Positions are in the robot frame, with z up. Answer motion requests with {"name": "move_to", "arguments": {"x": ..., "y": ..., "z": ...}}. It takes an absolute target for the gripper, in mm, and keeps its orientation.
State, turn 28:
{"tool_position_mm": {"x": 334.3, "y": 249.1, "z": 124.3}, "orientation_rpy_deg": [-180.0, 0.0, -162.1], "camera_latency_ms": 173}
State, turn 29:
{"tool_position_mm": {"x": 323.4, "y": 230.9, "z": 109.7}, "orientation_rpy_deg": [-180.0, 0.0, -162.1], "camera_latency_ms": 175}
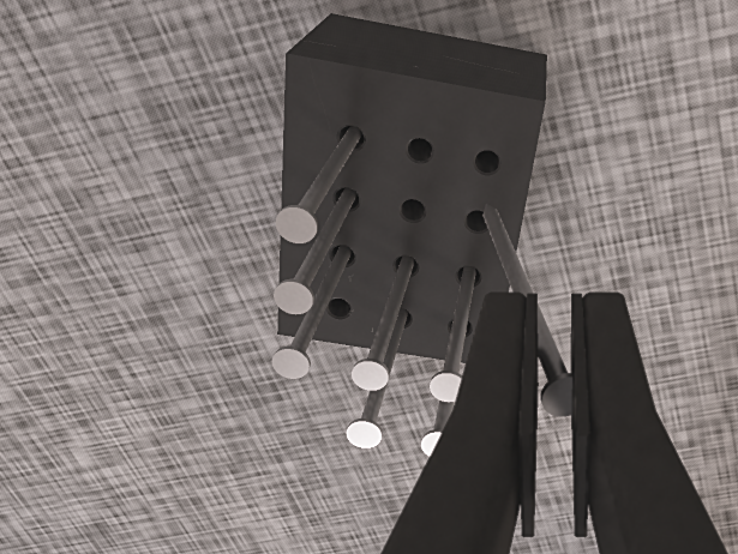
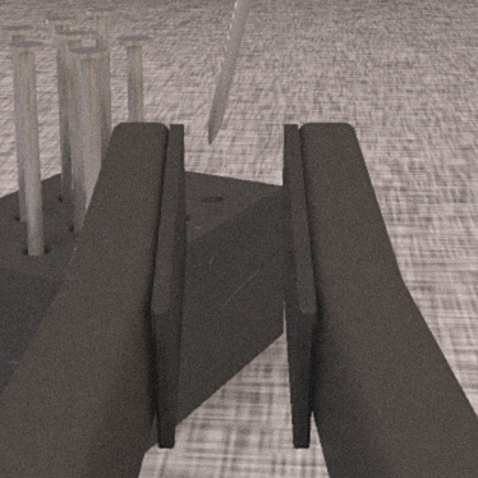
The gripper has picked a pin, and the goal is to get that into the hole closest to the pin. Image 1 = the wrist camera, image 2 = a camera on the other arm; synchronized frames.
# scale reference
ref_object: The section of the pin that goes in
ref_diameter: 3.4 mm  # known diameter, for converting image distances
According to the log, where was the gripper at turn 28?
{"x": 334.3, "y": 249.1, "z": 124.3}
